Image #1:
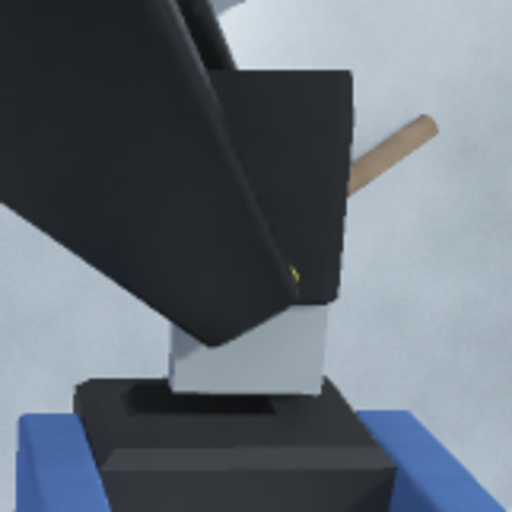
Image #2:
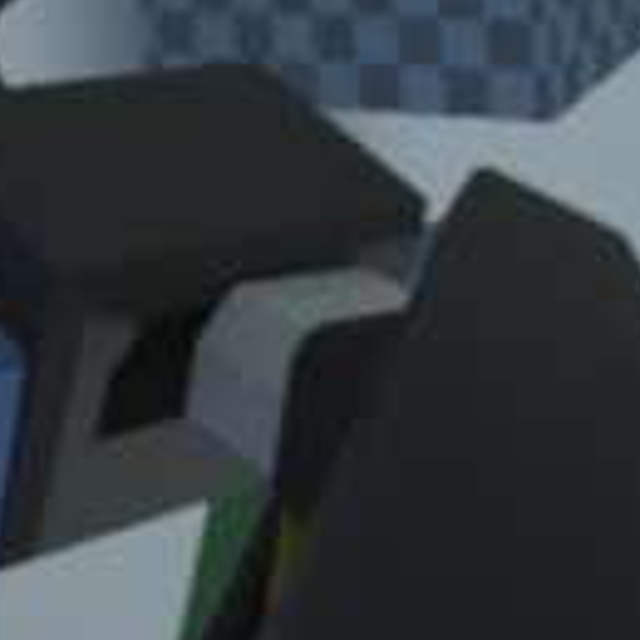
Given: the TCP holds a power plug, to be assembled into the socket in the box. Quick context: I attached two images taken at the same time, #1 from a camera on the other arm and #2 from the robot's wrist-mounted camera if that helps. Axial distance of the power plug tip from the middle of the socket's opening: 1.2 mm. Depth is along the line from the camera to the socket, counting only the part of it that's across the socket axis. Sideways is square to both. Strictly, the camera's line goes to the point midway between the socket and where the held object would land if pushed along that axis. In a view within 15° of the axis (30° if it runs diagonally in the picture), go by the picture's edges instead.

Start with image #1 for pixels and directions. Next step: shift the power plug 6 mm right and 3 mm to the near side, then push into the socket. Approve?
No. That move goes the wrong way. Swing the power plug's rear end 3° right and 12° to the near side, pivoting on its tip. Turn it 4° counterclockwise, as seen from its rear end. Shift the power plug 6 mm left and 3 mm to the near side. Then push it straight in.
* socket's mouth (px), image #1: (194, 398)
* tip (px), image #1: (240, 386)
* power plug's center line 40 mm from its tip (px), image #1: (261, 83)
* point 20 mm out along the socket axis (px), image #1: (208, 258)
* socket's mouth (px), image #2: (215, 356)
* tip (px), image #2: (290, 333)
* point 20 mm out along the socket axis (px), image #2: (364, 518)
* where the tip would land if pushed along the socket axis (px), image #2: (283, 325)
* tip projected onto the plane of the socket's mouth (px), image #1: (239, 394)
